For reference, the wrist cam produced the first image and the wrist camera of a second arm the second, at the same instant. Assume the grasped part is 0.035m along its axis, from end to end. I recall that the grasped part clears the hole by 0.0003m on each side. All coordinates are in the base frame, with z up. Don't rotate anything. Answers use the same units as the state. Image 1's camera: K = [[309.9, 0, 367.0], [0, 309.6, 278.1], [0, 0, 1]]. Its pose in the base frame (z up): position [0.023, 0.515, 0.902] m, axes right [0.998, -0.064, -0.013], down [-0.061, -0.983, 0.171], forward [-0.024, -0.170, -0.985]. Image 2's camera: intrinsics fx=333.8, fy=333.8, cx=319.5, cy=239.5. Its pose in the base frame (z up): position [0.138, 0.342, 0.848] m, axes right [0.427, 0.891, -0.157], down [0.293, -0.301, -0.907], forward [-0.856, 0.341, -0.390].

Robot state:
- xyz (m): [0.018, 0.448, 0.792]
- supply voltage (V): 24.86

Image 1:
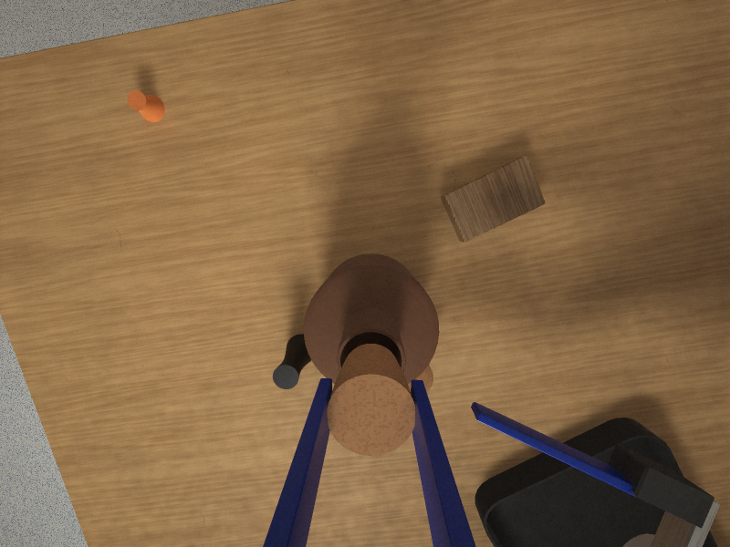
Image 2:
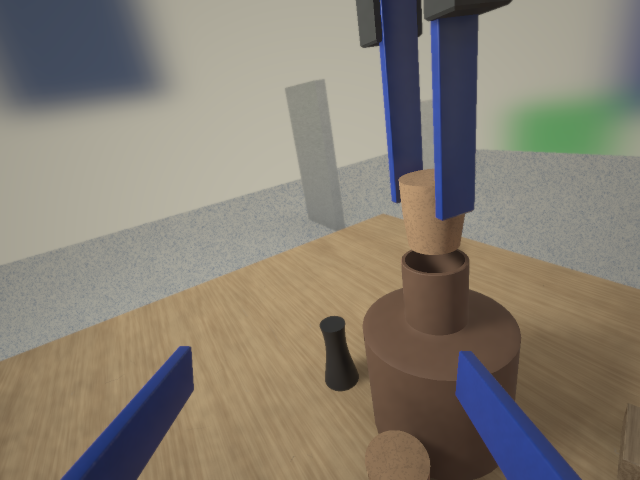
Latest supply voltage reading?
24.86 V

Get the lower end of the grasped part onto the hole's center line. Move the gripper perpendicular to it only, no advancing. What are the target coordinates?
[0.018, 0.448, 0.792]

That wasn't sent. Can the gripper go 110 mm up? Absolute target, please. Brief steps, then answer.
Now at [0.018, 0.448, 0.792]
Move by [0.000, 0.000, 0.110]
x: 0.018 + 0.000 = 0.018
y: 0.448 + 0.000 = 0.448
z: 0.792 + 0.110 = 0.902
=> [0.018, 0.448, 0.902]
